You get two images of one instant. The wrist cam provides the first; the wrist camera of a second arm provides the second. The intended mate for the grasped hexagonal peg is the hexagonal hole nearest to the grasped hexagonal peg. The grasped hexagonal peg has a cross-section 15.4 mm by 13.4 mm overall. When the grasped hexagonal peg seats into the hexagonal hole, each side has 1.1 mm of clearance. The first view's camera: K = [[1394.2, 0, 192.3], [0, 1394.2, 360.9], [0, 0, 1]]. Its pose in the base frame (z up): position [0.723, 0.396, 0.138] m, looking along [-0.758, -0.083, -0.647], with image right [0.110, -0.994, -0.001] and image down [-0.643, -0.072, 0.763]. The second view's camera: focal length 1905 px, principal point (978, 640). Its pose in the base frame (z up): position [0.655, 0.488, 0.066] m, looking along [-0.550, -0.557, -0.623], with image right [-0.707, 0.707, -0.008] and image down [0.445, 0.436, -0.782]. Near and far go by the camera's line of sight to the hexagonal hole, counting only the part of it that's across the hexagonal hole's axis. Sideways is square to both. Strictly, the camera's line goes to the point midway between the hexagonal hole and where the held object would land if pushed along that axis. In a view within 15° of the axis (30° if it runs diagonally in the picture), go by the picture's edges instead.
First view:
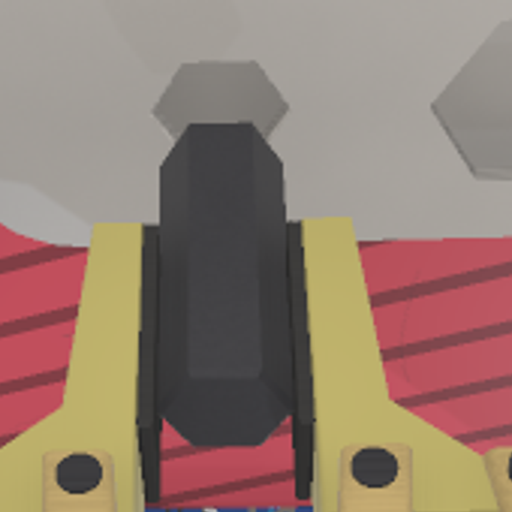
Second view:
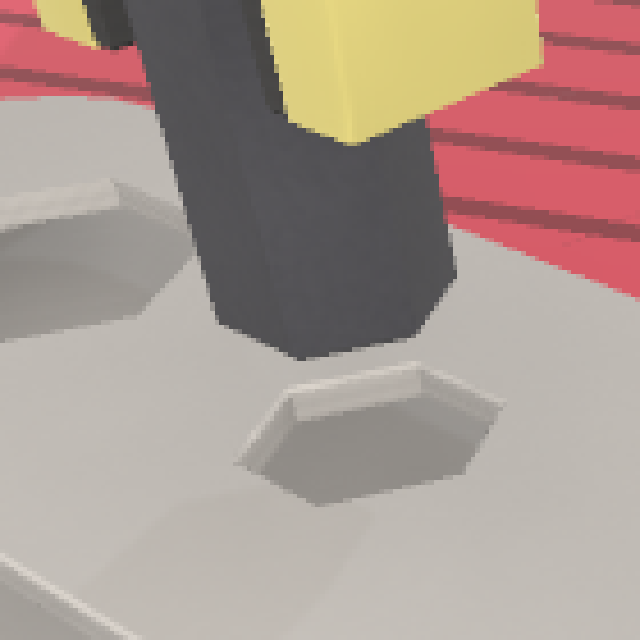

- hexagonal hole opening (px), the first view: (220, 112)
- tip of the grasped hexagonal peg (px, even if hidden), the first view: (221, 160)
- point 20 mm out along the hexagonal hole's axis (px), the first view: (222, 219)
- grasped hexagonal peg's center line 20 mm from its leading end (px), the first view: (223, 275)
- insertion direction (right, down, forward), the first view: [0.00, -0.76, 0.65]
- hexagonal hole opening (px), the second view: (371, 429)
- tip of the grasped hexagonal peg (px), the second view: (341, 307)
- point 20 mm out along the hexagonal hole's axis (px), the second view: (305, 155)
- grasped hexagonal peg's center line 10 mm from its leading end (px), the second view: (307, 165)
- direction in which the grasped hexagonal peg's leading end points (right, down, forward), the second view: [0.01, 0.78, 0.62]
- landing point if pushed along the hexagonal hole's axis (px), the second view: (371, 429)
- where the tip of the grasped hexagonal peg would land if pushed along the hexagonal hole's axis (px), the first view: (220, 112)

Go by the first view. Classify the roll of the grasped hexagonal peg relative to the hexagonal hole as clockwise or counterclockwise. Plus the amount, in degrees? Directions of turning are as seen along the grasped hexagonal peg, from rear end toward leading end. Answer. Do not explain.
0 degrees

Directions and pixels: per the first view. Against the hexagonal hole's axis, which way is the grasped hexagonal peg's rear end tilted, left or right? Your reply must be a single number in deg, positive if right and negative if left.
0
